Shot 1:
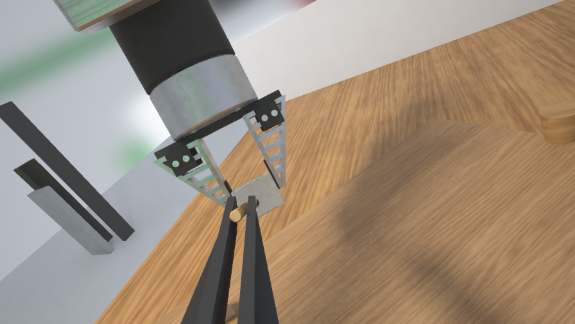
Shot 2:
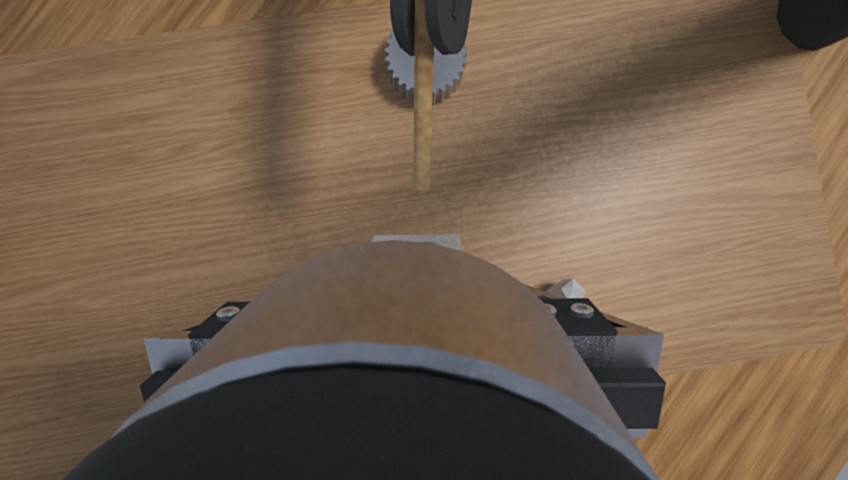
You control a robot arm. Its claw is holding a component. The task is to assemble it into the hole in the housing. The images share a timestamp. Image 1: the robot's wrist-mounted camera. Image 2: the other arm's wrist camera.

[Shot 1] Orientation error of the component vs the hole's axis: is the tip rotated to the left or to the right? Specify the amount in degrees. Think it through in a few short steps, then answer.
Tip at [252, 201]
50 mm back along its center line: [242, 210]
If it were straight, that would be at [249, 213]
The difference has a component of 7.1 px to the left
At about 2.03 px/mm, that's 7.1 / 2.03 = 3.5 mm
Its tail end leans asin(3.5 / 50) = 4° that way, so its tip points to the right
Final answer: right, 4 deg
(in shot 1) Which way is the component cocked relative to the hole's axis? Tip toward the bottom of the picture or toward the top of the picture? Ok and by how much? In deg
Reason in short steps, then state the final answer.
Tip at [252, 201]
50 mm back along its center line: [242, 210]
If it were straight, that would be at [249, 213]
The difference has a component of 3.4 px toward the top of the picture
At about 2.02 px/mm, that's 3.4 / 2.02 = 1.7 mm
Its tail end leans asin(1.7 / 50) = 2° that way, so its tip points toward the bottom of the picture
Final answer: down, 2 deg
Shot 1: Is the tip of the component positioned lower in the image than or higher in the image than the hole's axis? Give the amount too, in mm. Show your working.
Tip at [252, 201], hole at [254, 203]
Gap along the axis ≈ 21.1 mm
Pushed straight in, it lands at [253, 198]
Its miss has a component of 5.5 px toward the top of the picture
Scale that way ≈ 1.36 px/mm
Offset = 5.5 / 1.36 = 4.0 mm
Final answer: higher, 4.0 mm
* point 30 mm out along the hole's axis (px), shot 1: [253, 209]
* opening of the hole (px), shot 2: [427, 245]
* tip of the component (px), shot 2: [421, 189]
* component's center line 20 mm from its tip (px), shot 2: [422, 124]
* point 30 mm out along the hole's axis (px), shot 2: [425, 158]
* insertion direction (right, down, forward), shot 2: [0.02, 0.92, 0.40]
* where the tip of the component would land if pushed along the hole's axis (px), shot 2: [422, 249]
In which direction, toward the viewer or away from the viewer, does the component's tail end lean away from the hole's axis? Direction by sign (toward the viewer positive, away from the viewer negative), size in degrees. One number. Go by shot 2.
4
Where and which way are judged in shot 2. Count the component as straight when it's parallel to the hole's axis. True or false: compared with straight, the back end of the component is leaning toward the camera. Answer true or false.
true
